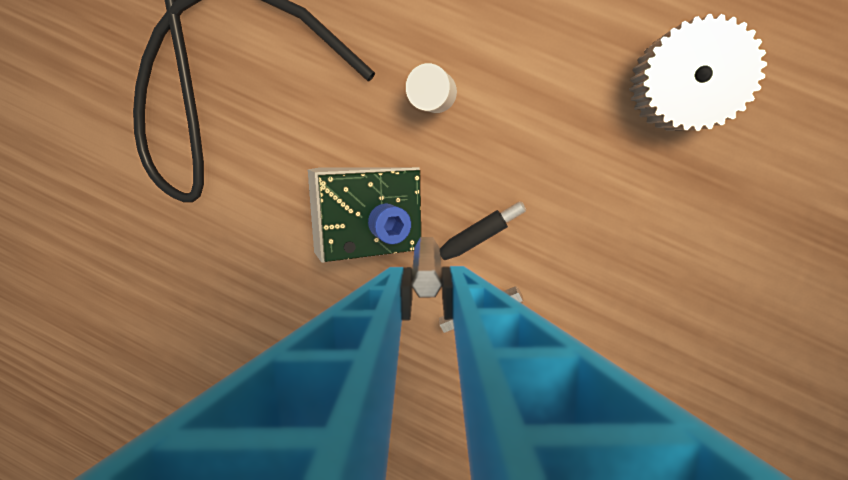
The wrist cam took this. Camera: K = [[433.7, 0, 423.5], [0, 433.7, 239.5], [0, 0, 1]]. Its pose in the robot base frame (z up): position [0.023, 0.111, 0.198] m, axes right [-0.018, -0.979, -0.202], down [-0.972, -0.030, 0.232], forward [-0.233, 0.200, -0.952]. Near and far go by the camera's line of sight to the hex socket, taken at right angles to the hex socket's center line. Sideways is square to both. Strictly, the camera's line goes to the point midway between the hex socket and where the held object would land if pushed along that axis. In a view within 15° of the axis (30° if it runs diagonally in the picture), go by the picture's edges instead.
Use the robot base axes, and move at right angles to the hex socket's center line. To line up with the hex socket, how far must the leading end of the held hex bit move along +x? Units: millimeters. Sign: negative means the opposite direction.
2.0
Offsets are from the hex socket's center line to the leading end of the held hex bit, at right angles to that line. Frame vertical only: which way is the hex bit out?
Toward the bottom
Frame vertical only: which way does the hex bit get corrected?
Toward the top
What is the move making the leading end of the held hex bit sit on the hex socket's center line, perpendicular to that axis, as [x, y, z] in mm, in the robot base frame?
[2.0, 0.9, 0.6]
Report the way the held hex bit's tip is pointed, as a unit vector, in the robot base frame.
[0.00, 0.20, -0.98]
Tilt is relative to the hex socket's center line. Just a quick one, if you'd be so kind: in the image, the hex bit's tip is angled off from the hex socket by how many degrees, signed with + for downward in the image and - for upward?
-12.3°
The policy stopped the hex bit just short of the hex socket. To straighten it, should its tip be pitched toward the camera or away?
Its tip should be pitched toward the camera.
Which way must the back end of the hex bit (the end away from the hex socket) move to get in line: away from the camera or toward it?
Away from the camera
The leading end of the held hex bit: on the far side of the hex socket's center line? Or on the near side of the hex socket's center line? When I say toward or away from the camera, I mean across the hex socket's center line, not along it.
Far side
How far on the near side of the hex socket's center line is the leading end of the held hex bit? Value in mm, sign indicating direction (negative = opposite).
-2.0
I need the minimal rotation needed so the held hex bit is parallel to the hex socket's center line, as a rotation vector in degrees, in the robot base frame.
[24, 0, 0]
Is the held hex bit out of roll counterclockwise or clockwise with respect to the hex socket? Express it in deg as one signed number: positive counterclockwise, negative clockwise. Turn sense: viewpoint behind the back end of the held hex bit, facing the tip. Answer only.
0.0
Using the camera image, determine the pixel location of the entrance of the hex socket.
(393, 225)
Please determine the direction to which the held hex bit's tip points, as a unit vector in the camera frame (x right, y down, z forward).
[0.01, -0.23, 0.97]
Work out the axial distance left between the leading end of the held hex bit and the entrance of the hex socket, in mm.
32.5
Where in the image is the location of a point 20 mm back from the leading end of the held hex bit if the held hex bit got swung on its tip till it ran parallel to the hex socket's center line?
(451, 260)
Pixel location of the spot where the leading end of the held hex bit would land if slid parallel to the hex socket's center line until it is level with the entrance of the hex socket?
(396, 230)
